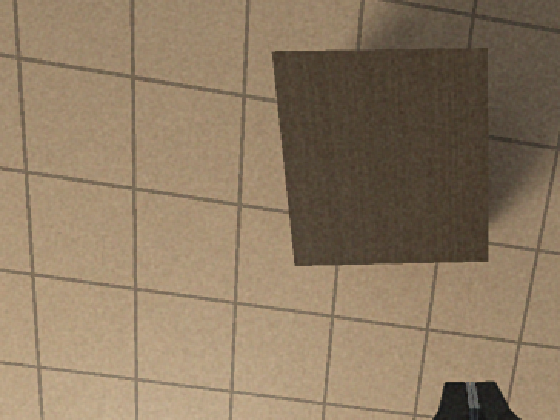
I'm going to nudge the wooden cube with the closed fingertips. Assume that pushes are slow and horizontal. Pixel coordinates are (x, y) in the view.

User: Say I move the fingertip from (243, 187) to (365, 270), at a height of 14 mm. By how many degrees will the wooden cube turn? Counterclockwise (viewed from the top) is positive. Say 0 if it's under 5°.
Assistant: 36
